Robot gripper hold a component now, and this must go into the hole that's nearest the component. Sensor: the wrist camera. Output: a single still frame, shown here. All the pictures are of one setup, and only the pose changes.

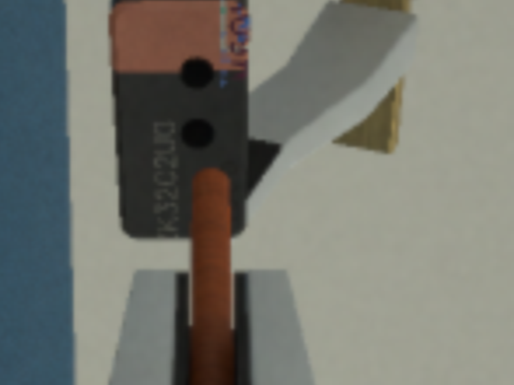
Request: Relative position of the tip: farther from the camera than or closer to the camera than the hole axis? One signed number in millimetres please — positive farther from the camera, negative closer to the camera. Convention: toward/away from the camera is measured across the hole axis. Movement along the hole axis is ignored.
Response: 0
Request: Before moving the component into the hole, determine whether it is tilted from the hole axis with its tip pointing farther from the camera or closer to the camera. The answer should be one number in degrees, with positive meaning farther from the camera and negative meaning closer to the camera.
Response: 0
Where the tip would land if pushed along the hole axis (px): [209, 71]

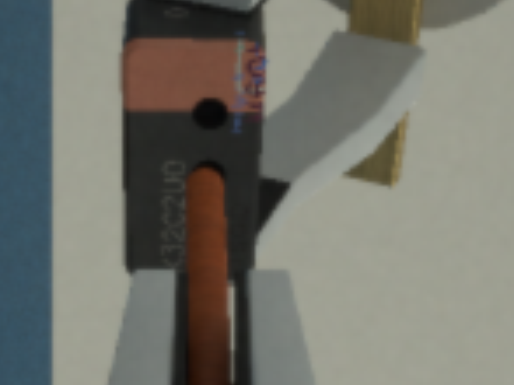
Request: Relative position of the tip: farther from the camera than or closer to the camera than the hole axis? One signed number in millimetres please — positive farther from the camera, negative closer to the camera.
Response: -1
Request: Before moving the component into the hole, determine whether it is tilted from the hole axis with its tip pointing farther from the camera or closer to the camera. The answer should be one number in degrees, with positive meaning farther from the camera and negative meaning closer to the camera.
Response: 0
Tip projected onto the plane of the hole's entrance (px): [204, 104]

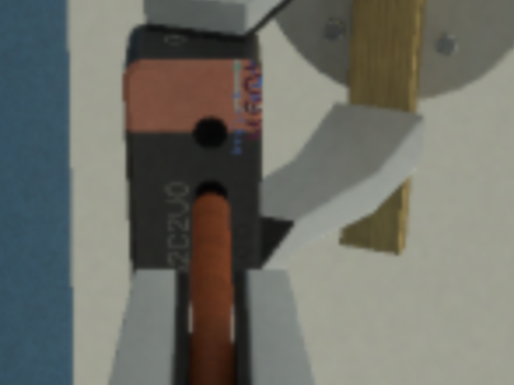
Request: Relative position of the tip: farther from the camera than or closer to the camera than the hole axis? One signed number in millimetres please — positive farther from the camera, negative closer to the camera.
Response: 0
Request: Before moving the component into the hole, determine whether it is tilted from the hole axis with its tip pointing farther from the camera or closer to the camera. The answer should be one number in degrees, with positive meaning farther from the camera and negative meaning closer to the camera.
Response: 0
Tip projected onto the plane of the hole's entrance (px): [210, 133]

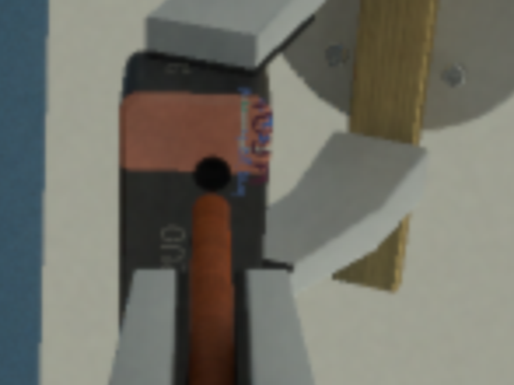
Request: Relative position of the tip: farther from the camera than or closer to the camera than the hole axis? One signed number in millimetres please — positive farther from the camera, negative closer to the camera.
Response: +2
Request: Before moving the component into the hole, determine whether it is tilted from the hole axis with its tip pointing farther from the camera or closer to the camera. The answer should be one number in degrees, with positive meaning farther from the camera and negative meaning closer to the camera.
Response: 0
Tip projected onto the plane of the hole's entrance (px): [210, 190]

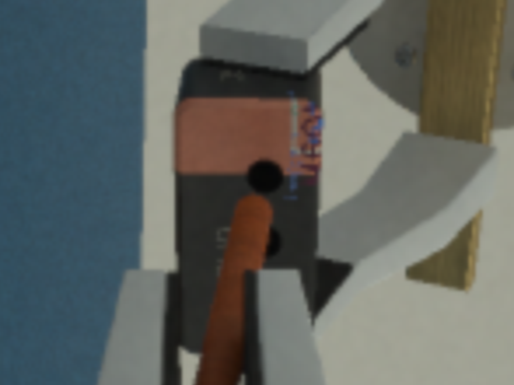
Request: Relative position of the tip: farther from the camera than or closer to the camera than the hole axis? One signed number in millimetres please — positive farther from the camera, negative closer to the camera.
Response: 0
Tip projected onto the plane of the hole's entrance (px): [256, 176]

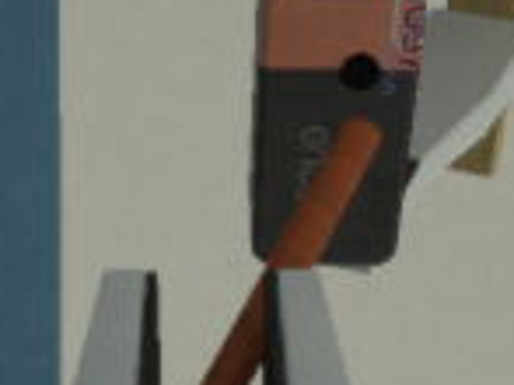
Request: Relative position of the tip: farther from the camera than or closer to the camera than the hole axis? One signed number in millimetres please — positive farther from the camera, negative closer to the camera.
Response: +3
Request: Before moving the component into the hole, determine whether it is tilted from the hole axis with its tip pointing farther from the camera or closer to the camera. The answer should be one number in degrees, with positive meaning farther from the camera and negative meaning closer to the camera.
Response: -14
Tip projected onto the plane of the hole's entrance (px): [357, 95]

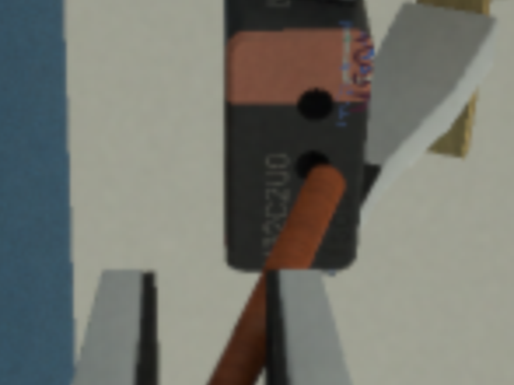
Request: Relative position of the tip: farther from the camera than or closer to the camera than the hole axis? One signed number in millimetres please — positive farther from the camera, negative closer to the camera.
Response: -1
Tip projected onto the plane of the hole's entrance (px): [316, 97]

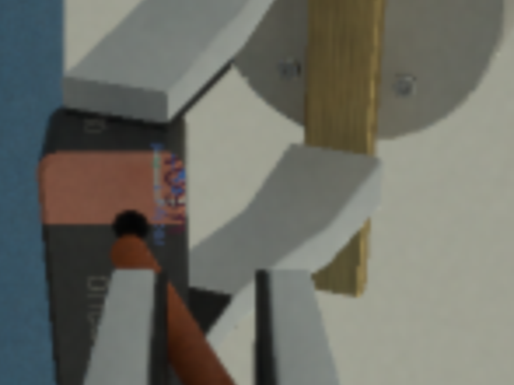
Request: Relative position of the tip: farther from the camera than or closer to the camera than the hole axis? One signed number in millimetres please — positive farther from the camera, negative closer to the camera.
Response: -2
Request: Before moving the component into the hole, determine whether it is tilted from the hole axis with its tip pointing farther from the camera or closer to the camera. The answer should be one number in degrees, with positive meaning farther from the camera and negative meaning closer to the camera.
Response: +13
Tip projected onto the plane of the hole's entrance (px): [131, 215]
